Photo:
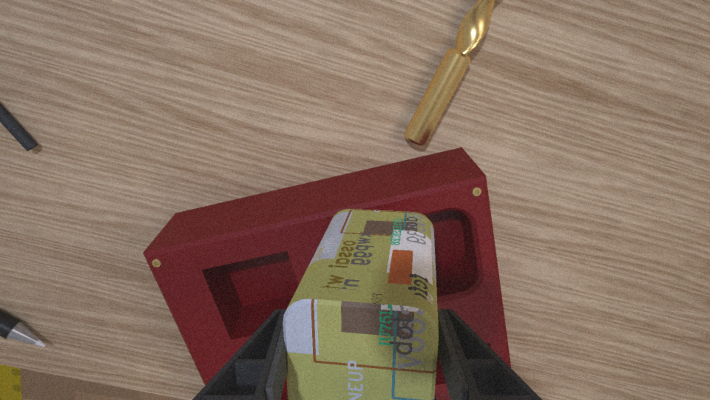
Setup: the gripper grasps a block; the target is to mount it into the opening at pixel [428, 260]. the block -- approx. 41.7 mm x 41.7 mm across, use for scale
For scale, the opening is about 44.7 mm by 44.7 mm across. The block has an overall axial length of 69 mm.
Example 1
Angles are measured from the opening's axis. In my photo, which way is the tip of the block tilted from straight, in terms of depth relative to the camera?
Away from the camera
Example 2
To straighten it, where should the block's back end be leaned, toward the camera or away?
It should be leaned away from the camera.
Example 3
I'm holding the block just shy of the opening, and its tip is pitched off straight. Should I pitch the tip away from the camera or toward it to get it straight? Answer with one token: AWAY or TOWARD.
TOWARD
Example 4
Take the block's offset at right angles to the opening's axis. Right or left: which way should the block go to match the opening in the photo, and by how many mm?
Right, 19.7 mm
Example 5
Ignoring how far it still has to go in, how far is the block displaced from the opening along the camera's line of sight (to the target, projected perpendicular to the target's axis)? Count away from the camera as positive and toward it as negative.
-19.8 mm
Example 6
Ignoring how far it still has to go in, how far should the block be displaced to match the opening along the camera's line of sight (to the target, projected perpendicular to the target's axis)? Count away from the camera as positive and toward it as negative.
+19.8 mm
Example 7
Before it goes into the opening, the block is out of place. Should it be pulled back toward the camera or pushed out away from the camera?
Pushed out
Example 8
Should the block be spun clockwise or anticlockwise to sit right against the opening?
anticlockwise
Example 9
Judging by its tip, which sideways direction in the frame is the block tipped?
Right
